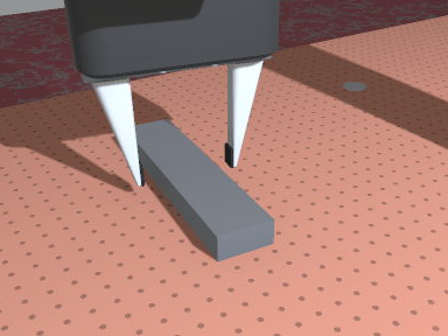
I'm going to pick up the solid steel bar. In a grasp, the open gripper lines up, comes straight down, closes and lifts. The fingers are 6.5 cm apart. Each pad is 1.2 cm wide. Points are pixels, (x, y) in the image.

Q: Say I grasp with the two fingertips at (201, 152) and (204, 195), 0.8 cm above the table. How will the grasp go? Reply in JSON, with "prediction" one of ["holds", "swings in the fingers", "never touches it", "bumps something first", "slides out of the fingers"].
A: {"prediction": "bumps something first"}
